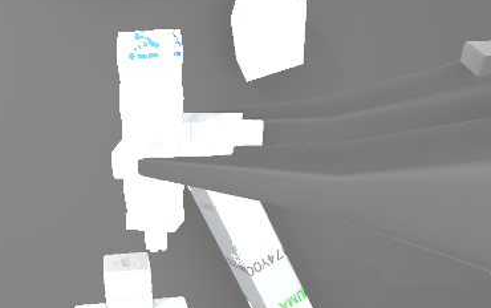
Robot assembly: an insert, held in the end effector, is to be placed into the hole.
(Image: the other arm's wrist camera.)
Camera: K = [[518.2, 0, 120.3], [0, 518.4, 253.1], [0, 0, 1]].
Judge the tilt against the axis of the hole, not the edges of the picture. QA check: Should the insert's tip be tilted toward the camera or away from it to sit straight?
The tip should be tilted 2° away from the camera.
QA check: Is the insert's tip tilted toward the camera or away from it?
The tip is tilted 2° toward the camera.
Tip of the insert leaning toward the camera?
Yes
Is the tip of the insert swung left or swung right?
It's swung left.
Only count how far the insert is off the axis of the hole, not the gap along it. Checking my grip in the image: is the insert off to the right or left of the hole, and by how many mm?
Right, 8.9 mm
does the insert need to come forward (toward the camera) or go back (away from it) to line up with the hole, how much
forward, 2.5 mm
